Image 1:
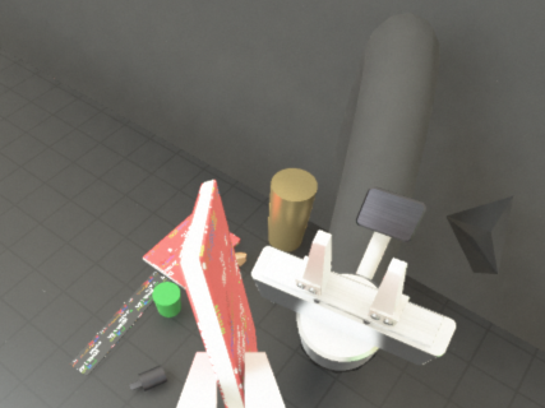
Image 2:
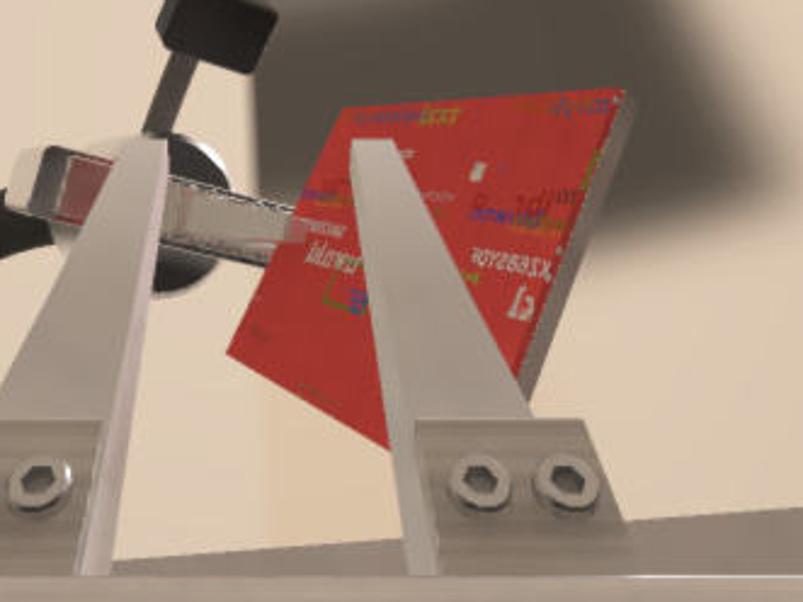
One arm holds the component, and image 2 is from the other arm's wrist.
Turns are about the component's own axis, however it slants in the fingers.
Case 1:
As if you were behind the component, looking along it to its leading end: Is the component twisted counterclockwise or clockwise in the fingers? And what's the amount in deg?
Counterclockwise, 14 degrees
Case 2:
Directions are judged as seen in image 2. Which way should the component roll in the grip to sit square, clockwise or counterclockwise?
Counterclockwise
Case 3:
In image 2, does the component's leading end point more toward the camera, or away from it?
Toward
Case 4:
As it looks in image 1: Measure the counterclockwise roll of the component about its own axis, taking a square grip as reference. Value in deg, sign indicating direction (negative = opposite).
+14
